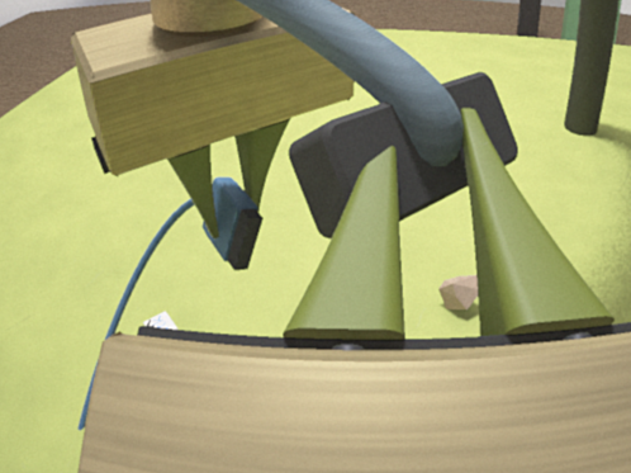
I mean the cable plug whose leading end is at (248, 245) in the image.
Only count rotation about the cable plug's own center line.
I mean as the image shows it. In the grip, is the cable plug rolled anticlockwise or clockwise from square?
clockwise

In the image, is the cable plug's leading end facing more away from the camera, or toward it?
toward
